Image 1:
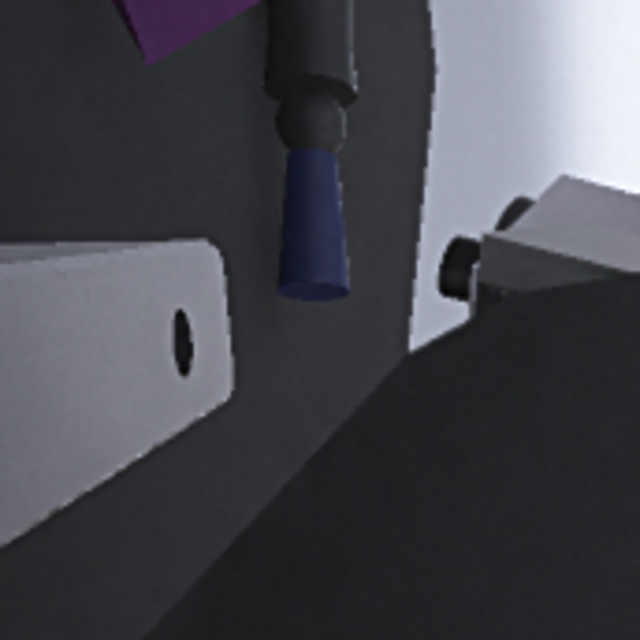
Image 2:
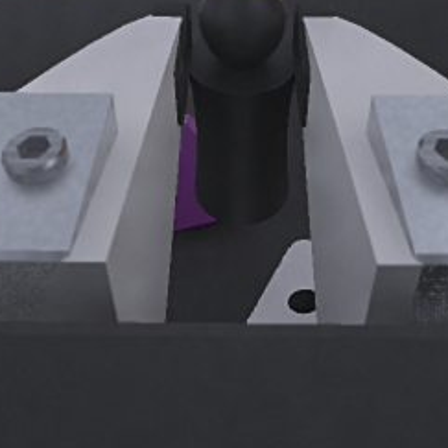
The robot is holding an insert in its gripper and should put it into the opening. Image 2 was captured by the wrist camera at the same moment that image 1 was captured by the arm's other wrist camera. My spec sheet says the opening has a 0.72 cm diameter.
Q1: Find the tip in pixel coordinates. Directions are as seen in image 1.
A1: (450, 265)
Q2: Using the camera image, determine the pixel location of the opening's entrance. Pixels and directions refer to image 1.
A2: (182, 343)
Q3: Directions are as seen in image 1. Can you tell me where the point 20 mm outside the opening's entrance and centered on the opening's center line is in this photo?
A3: (399, 334)
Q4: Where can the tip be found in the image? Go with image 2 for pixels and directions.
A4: (241, 203)
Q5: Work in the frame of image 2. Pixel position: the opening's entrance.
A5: (304, 301)
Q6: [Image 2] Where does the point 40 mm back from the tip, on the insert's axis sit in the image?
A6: (242, 37)
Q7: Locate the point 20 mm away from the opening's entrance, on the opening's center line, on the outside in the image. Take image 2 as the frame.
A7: (292, 216)
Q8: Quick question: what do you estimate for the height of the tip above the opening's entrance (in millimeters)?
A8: 26 mm
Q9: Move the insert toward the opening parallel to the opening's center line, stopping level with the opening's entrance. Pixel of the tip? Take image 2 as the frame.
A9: (259, 315)
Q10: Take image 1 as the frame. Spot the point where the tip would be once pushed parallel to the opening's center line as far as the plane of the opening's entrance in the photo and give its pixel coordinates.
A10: (156, 272)
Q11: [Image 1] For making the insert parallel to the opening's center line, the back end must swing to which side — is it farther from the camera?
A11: Yes
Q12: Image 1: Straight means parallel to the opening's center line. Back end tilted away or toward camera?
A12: toward
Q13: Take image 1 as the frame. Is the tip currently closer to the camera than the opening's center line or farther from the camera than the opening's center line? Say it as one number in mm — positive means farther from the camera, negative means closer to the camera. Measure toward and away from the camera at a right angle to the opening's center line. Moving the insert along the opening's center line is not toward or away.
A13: -7
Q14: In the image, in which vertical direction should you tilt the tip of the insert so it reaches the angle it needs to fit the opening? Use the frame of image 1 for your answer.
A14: Down
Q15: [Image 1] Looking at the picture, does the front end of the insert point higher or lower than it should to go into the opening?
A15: higher
